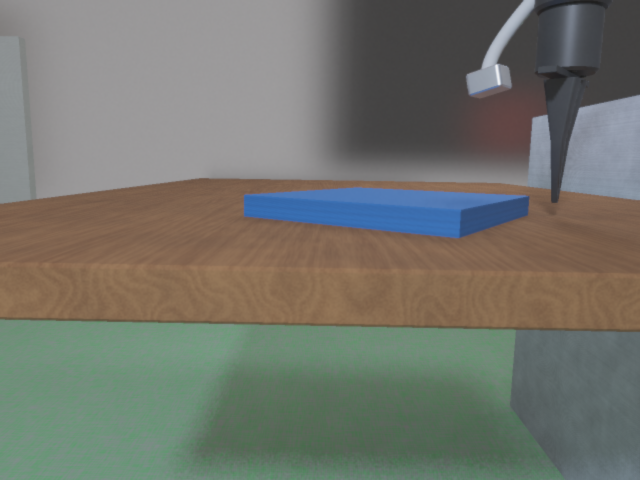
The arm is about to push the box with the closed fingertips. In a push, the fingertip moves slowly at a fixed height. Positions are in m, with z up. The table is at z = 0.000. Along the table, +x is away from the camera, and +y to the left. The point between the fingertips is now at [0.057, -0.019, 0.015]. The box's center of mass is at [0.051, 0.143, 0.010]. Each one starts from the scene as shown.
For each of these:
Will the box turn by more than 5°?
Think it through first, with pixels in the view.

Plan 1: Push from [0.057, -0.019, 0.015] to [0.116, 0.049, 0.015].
Center of mass: [393, 205]
Path: [554, 202] to [469, 197]
Looking along the push, its line passes 0.111 m right of the center of mass.
Pushing on the right turns it counterclockwise.
Answer: Yes.

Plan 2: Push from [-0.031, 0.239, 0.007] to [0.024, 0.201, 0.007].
Center of mass: [393, 205]
Path: [292, 215] to [335, 210]
Looking along the push, its line passes 0.032 m left of the center of mass.
Pushing on the left turns it clockwise.
Answer: Yes.

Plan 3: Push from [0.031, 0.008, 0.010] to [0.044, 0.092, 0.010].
Center of mass: [393, 205]
Path: [538, 209] to [447, 207]
Looking along the push, its line passes 0.001 m right of the center of mass.
That leaves almost no lever to turn it.
Answer: No.

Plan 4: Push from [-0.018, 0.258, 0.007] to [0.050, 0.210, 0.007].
Center of mass: [393, 205]
Path: [271, 213] to [326, 207]
Looking along the push, its line passes 0.055 m left of the center of mass.
Pushing on the left turns it clockwise.
Answer: Yes.

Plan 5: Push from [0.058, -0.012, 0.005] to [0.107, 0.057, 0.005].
Center of mass: [393, 205]
Path: [546, 212] to [464, 207]
Looking along the push, its line passes 0.095 m right of the center of mass.
Pushing on the right turns it counterclockwise.
Answer: Yes.

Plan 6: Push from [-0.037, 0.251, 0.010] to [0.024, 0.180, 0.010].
Center of mass: [393, 205]
Path: [277, 213] to [358, 208]
Looking along the push, its line passes 0.004 m left of the center of mass.
That leaves almost no lever to turn it.
Answer: No.
